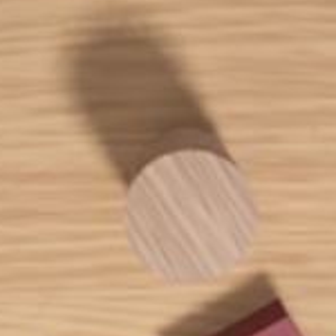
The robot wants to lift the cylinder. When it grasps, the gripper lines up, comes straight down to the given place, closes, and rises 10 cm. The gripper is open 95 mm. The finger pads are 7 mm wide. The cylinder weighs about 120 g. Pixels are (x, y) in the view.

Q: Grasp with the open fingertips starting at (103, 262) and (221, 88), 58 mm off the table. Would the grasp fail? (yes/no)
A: no
